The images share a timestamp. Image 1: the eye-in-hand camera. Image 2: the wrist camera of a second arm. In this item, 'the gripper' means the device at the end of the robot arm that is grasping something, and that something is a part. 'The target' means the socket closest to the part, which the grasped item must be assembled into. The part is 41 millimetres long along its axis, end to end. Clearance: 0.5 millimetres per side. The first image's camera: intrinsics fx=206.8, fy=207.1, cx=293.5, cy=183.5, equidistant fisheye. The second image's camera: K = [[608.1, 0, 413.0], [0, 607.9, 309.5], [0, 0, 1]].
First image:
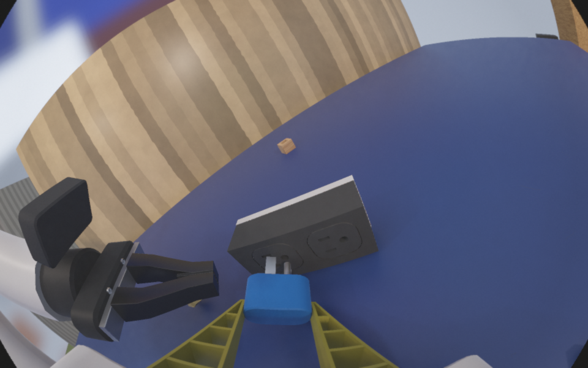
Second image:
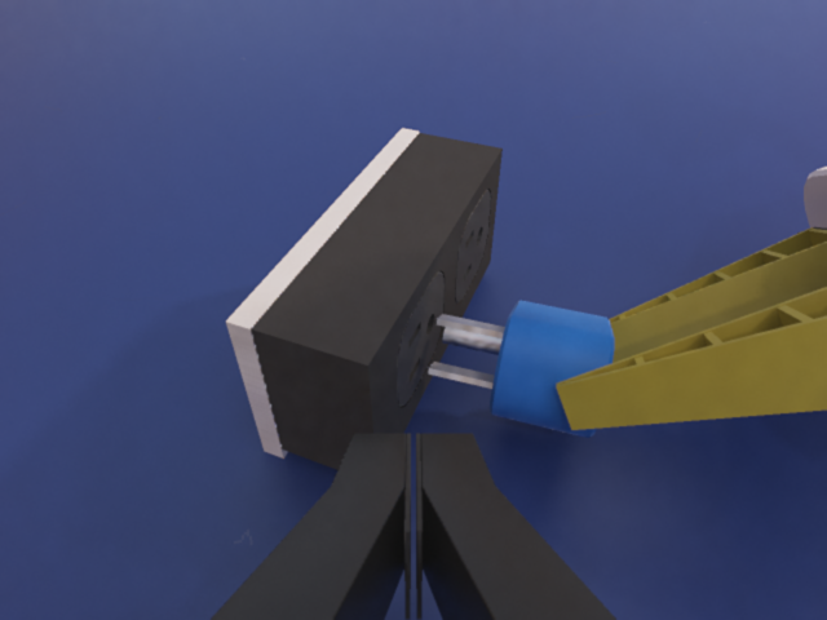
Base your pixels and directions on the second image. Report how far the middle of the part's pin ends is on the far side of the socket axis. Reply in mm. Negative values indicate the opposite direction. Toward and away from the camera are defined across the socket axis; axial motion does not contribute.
1.0

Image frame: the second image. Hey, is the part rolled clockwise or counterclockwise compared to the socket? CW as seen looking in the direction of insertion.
Clockwise
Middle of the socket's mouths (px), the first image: (277, 259)
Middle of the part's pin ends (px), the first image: (278, 263)
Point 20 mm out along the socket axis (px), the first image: (274, 283)
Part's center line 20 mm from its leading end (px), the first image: (278, 287)
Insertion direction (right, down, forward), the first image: [0.05, -0.53, 0.84]
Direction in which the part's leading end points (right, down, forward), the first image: [-0.03, -0.50, 0.86]
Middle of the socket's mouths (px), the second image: (422, 339)
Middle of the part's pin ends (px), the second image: (438, 338)
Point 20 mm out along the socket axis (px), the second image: (497, 360)
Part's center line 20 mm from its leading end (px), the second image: (515, 355)
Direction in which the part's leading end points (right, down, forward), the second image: [-0.96, -0.20, 0.22]
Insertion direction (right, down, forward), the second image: [-0.93, -0.26, 0.28]
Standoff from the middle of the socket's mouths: 3.8 mm
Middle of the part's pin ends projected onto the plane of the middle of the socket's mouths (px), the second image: (424, 334)
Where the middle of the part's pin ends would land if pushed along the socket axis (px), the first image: (279, 258)

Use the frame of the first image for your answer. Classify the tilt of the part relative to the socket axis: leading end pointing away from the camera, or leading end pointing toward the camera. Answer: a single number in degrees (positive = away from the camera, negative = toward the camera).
3

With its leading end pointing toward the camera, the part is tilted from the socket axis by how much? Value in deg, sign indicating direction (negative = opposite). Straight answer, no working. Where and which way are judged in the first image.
-3

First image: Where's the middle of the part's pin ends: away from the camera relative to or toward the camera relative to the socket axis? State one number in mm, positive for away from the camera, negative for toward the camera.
-1.0

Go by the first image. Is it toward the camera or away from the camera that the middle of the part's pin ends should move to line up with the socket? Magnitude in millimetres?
1.0 mm away
